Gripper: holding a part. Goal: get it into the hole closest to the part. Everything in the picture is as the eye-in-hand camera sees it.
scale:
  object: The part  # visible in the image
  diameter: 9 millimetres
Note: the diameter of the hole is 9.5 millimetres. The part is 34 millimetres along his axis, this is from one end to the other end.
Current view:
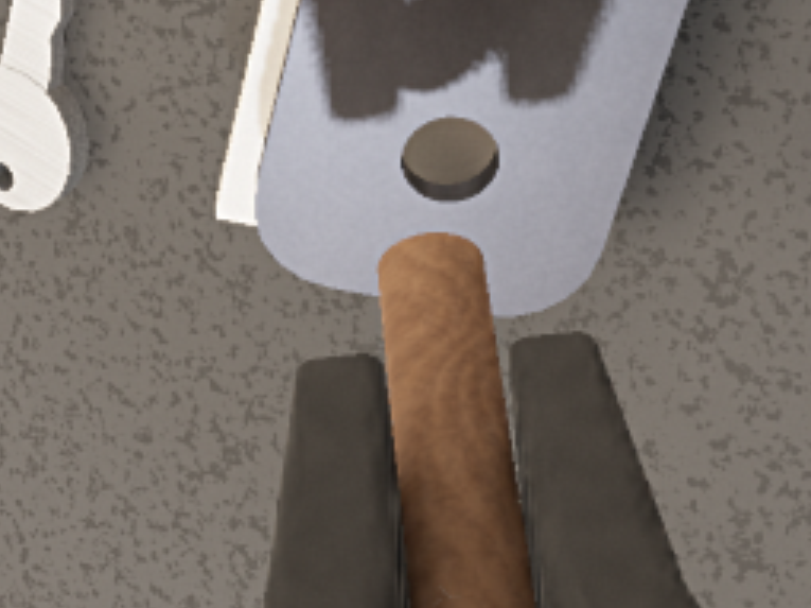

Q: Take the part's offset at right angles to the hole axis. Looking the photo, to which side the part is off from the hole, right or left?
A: Left
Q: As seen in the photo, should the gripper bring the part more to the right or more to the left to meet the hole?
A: It should bring it more to the right.
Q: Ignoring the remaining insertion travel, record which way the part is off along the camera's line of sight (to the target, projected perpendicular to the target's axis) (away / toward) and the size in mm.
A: Toward, 3.5 mm
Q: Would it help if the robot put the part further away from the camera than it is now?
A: Yes
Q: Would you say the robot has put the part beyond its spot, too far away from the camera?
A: No
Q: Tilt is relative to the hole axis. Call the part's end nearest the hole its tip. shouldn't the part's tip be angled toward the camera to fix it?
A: no
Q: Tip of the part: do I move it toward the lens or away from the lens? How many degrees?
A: Away from the lens, 19°
